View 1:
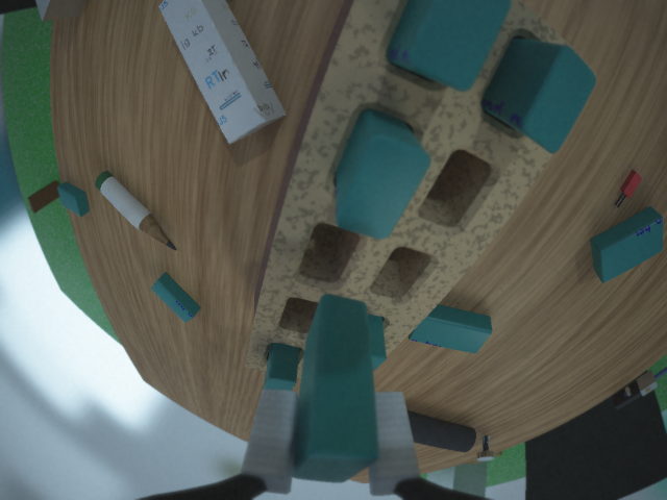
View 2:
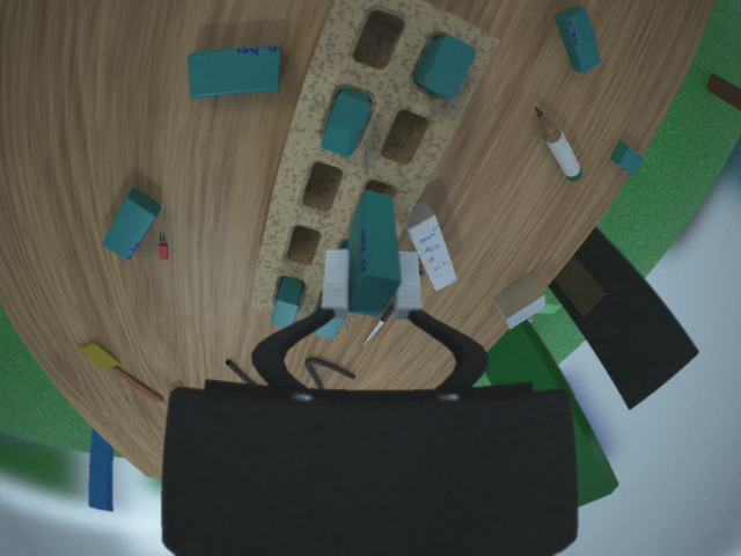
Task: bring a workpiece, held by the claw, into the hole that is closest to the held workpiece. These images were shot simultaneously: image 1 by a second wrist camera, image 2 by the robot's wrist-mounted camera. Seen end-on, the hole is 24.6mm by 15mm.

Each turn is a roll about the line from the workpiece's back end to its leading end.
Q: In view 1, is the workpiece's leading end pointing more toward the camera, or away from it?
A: away
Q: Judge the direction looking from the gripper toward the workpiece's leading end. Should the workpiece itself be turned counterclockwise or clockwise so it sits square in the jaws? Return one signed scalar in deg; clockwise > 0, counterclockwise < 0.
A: -15
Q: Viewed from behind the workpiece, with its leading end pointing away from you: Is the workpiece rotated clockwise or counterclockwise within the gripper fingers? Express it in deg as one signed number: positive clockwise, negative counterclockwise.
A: 15
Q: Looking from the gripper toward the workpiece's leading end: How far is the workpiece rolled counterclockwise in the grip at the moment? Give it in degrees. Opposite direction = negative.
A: -15
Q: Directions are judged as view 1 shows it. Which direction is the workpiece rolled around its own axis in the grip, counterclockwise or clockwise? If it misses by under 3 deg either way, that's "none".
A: clockwise
